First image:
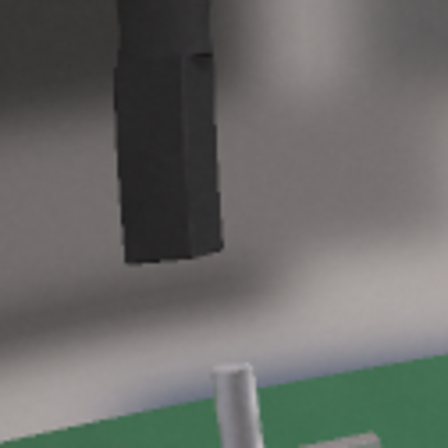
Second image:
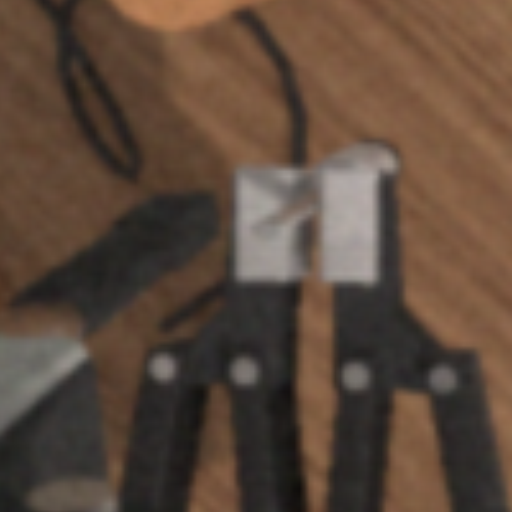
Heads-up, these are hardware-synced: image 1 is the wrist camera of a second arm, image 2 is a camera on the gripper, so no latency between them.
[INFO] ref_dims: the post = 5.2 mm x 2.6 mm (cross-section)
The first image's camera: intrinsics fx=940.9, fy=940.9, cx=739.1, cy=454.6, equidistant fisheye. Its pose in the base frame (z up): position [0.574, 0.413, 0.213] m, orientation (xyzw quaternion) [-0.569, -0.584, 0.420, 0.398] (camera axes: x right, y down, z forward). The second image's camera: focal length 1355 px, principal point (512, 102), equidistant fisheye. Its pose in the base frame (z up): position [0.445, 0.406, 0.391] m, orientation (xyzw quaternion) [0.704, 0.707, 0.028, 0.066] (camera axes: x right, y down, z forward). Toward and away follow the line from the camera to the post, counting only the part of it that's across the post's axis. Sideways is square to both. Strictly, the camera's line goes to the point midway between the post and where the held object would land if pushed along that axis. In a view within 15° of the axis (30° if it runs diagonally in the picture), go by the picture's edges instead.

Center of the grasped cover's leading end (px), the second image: (188, 214)
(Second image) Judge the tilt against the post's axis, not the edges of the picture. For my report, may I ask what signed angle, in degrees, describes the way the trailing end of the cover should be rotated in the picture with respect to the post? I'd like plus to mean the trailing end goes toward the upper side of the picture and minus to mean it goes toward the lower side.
+4°
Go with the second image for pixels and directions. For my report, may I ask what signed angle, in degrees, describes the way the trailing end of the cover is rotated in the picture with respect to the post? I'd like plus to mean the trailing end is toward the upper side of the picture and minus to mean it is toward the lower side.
-4°
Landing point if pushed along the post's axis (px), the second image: (209, 204)
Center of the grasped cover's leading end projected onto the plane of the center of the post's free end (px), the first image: (184, 360)
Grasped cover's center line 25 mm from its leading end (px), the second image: (136, 252)
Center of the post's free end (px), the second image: (265, 230)
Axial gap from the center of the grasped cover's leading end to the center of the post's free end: 11.3 mm
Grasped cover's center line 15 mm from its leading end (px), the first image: (165, 120)
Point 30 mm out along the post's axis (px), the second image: (211, 264)
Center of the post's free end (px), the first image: (231, 362)
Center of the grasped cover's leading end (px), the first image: (174, 258)
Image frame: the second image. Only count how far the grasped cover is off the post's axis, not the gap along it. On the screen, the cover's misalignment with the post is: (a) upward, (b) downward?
(a) upward
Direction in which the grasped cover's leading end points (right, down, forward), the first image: [0.00, 0.95, 0.32]
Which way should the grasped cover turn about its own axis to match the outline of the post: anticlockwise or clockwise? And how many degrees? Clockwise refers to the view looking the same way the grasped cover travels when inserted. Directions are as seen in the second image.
Clockwise, 2 degrees
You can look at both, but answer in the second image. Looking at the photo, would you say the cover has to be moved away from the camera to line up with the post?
No
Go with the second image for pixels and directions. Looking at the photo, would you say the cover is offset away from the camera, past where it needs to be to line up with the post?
Yes
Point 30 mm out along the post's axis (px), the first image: (214, 70)
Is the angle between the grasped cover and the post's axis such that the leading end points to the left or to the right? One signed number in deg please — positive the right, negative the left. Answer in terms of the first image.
1
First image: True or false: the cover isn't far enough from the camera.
False
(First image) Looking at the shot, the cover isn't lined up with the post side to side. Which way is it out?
Left
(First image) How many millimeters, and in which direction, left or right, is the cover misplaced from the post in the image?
5.1 mm, left
